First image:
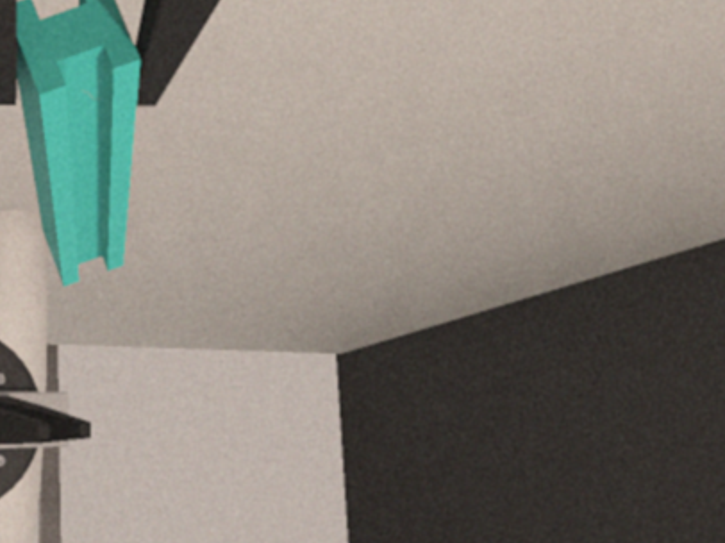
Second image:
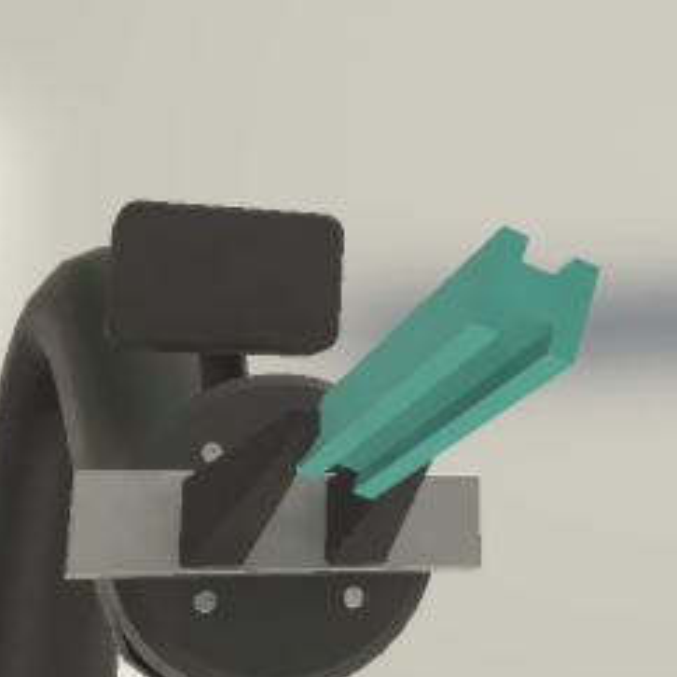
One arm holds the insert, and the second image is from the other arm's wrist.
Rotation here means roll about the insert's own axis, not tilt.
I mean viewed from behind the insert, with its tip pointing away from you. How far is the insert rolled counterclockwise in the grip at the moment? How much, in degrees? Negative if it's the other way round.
19
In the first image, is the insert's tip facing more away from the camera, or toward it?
Away
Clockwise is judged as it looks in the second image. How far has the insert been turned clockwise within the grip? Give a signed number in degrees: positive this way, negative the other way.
19
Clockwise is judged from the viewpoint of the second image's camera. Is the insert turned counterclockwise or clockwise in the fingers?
Clockwise
